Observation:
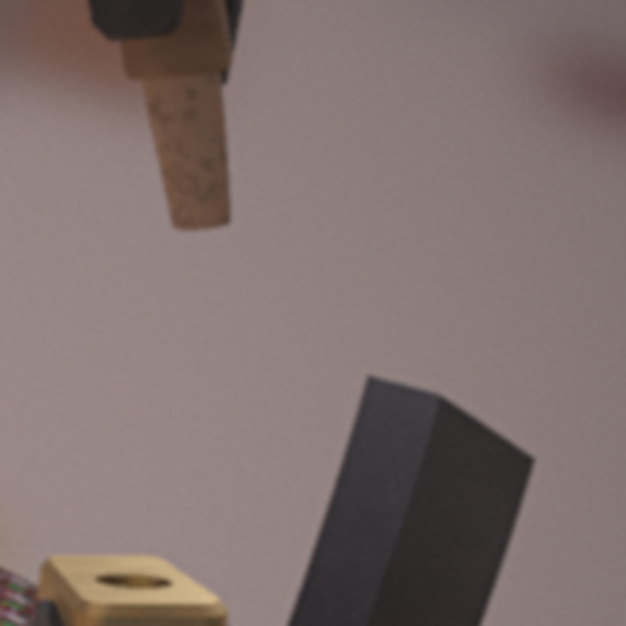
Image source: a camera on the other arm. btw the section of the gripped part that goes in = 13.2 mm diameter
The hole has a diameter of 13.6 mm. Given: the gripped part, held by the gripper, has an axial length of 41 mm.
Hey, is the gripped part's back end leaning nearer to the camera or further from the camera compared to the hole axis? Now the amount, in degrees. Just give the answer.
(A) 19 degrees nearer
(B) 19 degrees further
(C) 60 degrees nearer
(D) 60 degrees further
A
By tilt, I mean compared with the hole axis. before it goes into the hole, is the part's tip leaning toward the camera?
no
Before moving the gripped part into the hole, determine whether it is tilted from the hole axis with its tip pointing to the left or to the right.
right
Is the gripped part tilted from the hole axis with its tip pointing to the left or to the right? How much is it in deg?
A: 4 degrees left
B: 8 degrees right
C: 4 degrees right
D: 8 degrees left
B
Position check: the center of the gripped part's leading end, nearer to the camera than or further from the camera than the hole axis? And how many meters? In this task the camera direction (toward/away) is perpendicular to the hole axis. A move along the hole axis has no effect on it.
Unclear from this view: somewhere between 0.0040 m further and 0.0150 m further. A closer look or another angle would help.
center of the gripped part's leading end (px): (201, 224)
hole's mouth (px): (133, 581)
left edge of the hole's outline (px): (94, 578)
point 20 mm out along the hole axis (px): (139, 463)
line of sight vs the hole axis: 79 degrees
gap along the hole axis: 0.0613 m
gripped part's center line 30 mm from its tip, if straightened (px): (199, 59)
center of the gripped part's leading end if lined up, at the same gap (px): (145, 216)
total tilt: 21 degrees
